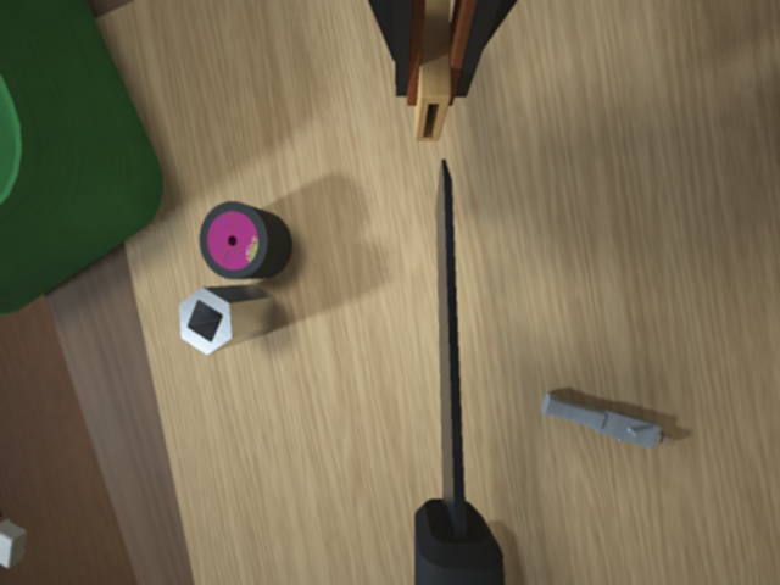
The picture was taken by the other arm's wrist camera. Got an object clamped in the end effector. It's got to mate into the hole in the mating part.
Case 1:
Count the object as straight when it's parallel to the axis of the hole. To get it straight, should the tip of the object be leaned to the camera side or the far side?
Lean it 10° to the camera side.
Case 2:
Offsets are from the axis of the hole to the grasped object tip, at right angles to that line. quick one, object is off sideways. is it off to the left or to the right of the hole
to the right
